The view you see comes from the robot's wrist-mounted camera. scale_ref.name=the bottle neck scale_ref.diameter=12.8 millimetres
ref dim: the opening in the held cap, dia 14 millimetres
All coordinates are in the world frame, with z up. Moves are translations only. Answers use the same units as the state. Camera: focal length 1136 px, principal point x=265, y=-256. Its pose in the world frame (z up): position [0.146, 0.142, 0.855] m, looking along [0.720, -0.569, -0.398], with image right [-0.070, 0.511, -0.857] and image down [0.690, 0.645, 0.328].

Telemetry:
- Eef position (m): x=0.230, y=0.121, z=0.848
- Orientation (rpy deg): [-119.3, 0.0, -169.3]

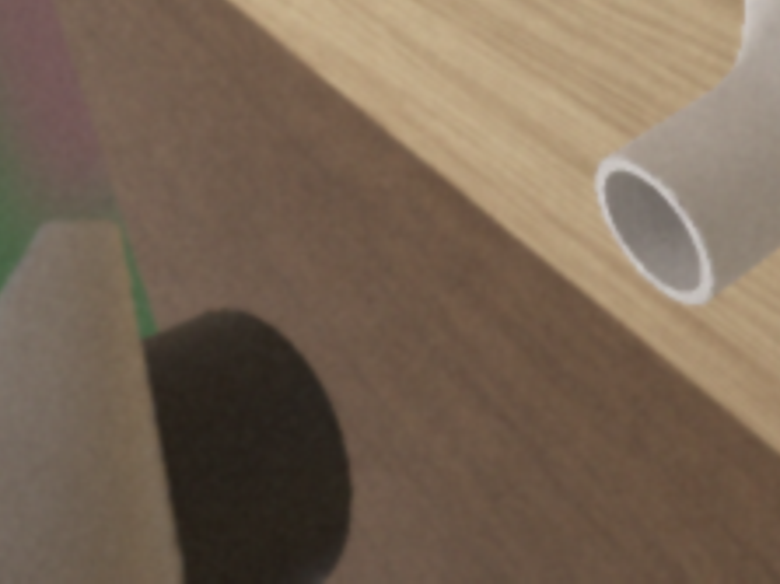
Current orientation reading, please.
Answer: [-119.3, 0.0, -169.3]

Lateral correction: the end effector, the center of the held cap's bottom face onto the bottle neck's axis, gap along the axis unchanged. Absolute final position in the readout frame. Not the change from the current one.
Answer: x=0.234, y=0.123, z=0.848
